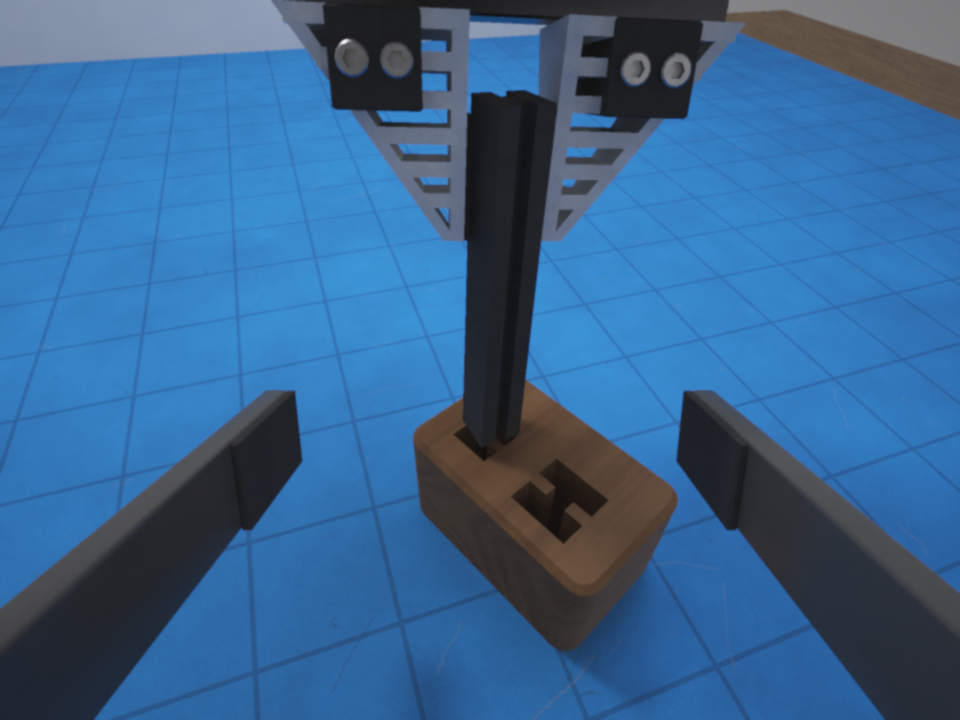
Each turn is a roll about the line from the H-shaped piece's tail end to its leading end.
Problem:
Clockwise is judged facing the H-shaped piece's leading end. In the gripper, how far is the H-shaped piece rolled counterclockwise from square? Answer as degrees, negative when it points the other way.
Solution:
-22
